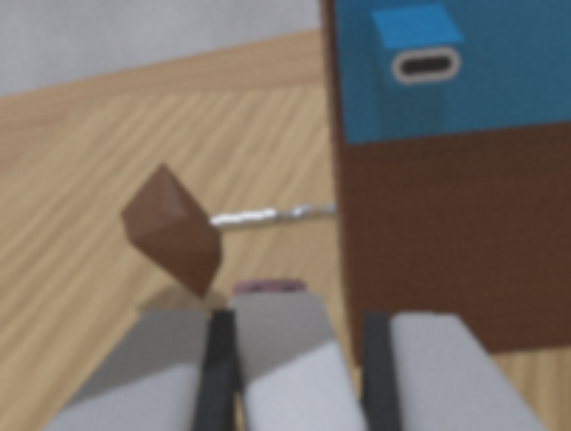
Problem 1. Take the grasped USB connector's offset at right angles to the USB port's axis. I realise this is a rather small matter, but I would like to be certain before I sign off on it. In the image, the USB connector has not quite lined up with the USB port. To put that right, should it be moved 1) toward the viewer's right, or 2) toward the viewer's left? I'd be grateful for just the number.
1

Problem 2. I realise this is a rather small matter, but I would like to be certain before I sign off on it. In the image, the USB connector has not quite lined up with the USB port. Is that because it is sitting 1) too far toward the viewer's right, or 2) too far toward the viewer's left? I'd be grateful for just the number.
2

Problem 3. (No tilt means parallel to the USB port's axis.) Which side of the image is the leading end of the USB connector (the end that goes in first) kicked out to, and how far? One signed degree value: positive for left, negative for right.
4°

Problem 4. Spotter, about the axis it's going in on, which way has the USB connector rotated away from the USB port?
Clockwise

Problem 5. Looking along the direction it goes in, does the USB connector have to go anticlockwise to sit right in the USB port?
Yes

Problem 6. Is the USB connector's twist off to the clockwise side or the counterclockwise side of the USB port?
clockwise
